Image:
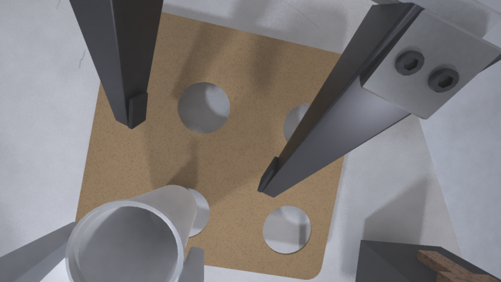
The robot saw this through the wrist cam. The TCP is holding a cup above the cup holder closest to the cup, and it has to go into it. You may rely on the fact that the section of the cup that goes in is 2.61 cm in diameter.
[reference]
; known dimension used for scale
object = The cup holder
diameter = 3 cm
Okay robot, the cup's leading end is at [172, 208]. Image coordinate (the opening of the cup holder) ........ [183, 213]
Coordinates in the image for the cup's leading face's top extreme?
[172, 184]
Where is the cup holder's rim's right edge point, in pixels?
[209, 212]
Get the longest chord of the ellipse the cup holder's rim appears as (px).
53 px
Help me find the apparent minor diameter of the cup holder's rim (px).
51 px
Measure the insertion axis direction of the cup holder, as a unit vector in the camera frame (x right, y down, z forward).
[-0.07, -0.03, 1.00]
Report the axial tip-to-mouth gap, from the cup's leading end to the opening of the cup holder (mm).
7.0 mm
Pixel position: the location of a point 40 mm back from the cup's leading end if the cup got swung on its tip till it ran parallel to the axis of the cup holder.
[136, 250]
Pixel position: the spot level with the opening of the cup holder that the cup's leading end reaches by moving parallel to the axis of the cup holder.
[176, 204]
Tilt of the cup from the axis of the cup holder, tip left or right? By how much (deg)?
Right, 2°
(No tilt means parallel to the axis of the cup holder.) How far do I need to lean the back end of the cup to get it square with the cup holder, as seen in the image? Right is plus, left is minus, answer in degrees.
2°
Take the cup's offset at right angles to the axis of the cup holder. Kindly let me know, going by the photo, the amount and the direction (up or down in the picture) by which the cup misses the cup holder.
Up, 5.5 mm
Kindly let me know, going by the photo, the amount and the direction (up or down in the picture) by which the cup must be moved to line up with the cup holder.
Down, 5.5 mm
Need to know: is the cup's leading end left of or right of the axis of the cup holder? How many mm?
Left, 4.0 mm
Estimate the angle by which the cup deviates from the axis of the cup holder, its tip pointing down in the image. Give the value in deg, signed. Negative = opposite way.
0
